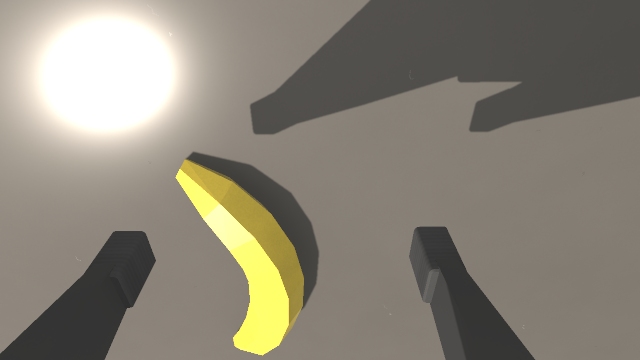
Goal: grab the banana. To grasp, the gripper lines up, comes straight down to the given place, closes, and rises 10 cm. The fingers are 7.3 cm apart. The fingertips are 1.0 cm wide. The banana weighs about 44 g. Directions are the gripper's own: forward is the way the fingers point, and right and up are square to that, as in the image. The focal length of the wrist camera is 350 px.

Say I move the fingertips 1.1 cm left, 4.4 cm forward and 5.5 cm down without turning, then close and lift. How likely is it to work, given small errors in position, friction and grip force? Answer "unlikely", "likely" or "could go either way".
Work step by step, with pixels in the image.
Open fingertips: (195, 265) and (349, 263)
Their height above the table: 0.8 cm
Way in: clear.
The fingers overlap it by 1.5 cm from their tips.
Width at the pads: 2.7 cm
Once gripped, the pads press on it about 10° from head-on.
Weight: about 44 g
Center of mass: (261, 279), 0.9 cm horizontally from the middle of where it's gripped
The pads can hold that.
Answer: likely

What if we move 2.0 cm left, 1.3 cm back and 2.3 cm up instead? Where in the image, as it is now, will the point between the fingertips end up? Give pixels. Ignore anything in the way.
(175, 210)

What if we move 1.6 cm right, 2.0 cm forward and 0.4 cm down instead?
(336, 208)
